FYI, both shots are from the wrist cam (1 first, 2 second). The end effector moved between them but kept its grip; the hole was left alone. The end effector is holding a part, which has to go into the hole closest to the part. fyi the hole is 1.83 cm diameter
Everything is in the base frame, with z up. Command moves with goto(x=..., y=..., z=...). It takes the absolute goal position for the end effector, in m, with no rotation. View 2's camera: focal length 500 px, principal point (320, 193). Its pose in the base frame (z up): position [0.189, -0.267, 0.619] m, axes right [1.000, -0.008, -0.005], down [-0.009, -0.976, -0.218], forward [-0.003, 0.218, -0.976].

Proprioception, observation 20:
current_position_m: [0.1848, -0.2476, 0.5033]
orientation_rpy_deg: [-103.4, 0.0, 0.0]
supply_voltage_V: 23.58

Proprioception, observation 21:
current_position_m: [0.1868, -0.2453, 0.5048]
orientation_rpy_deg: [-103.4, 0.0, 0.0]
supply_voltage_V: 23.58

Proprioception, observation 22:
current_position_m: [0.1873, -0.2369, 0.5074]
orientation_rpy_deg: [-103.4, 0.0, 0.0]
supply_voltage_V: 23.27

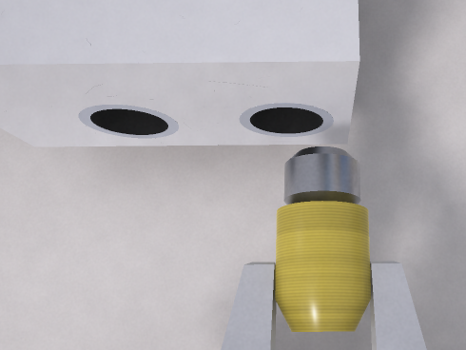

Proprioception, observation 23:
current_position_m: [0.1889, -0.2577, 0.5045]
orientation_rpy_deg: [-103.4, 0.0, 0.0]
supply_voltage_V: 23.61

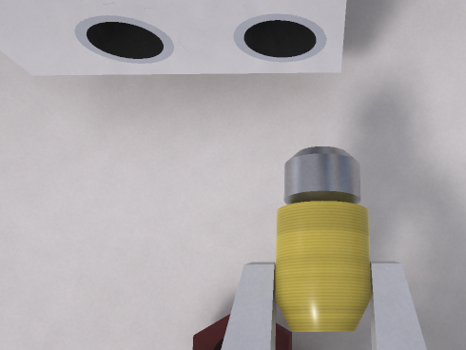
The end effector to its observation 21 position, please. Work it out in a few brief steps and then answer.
Now at [0.1889, -0.2577, 0.5045]
Move by [-0.0021, 0.0124, 0.0003]
x: 0.1889 - 0.0021 = 0.1868
y: -0.2577 + 0.0124 = -0.2453
z: 0.5045 + 0.0003 = 0.5048
Answer: goto(x=0.1868, y=-0.2453, z=0.5048)
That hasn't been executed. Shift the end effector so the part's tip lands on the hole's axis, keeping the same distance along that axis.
goto(x=0.1786, y=-0.2577, z=0.5044)
